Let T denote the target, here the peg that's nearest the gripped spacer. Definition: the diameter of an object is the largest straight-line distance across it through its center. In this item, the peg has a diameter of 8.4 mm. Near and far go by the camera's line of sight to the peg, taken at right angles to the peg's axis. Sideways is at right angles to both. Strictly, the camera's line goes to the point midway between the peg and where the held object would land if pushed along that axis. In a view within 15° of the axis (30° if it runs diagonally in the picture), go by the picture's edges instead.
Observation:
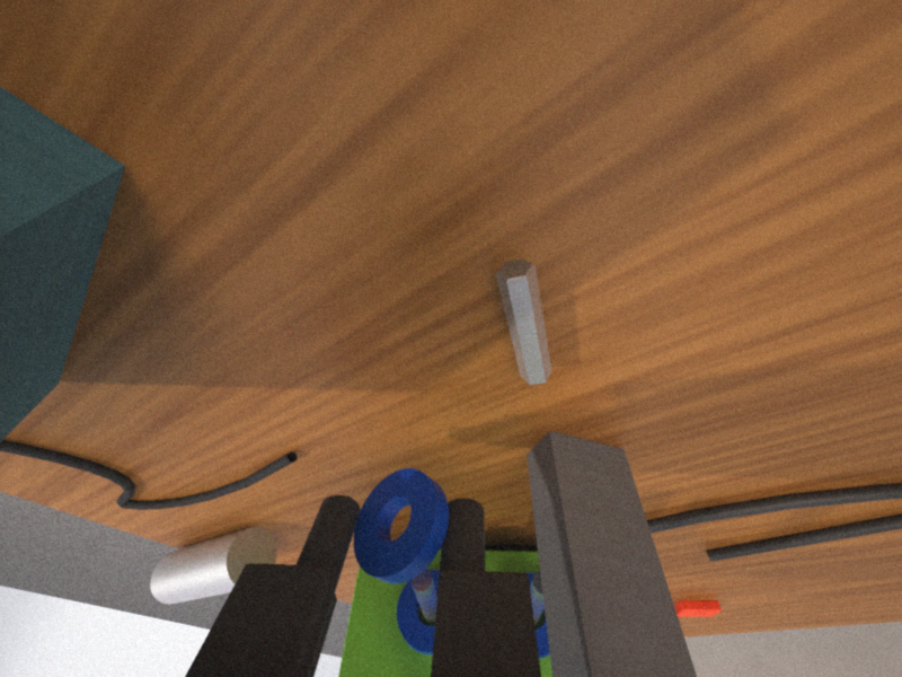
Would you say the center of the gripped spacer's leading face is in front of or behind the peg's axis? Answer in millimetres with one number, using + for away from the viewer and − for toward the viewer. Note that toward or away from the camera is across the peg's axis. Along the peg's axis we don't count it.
+4.1

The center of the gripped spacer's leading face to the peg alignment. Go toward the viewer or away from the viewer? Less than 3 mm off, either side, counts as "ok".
Toward

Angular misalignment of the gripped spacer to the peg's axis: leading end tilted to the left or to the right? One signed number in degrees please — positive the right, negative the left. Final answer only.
+27

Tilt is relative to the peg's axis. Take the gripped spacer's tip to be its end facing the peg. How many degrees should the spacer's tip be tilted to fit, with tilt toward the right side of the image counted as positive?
-27°

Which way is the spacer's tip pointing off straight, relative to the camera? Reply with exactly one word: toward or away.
toward

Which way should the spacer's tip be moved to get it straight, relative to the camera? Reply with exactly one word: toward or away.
away
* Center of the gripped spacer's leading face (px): (407, 526)
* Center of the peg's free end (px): (421, 579)
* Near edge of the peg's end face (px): (425, 590)
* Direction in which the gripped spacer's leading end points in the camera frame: [0.54, 0.62, 0.57]
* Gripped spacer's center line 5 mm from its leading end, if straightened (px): (405, 519)
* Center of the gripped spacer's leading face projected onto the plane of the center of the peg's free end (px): (419, 567)
